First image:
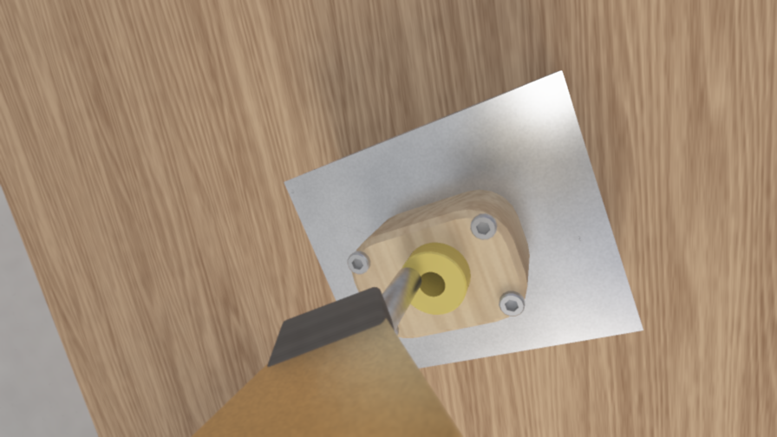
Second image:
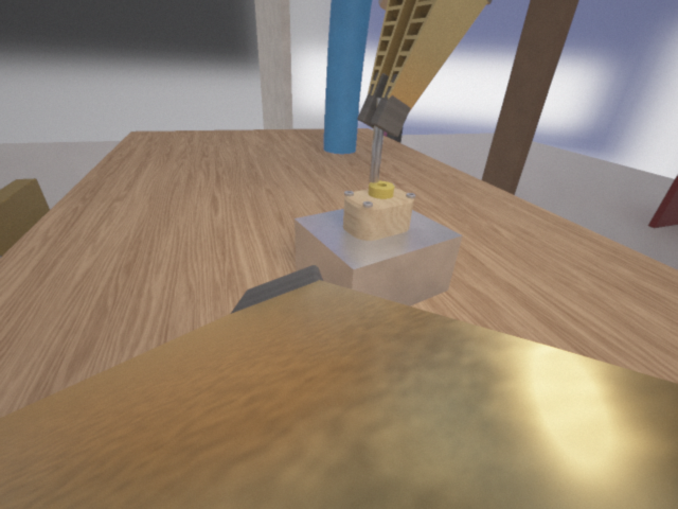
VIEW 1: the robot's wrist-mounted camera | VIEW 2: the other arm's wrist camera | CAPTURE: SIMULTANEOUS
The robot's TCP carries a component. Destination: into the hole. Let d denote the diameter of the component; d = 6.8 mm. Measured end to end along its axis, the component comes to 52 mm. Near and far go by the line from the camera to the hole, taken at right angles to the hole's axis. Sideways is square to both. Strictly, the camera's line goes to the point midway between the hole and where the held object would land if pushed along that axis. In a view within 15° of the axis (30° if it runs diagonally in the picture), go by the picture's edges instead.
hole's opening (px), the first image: [431, 284]
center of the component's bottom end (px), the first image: [408, 279]
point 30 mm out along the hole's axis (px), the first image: [398, 348]
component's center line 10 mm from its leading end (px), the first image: [397, 297]
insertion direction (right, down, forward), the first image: [0.31, -0.29, 0.91]
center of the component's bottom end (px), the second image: [373, 181]
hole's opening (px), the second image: [381, 184]
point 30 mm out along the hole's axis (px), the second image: [386, 140]
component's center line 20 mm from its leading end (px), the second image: [376, 151]
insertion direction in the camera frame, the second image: [-0.04, 0.86, 0.51]
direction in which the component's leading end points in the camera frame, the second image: [-0.04, 0.86, 0.51]
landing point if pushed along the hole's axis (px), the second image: [373, 184]
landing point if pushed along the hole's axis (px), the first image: [410, 276]
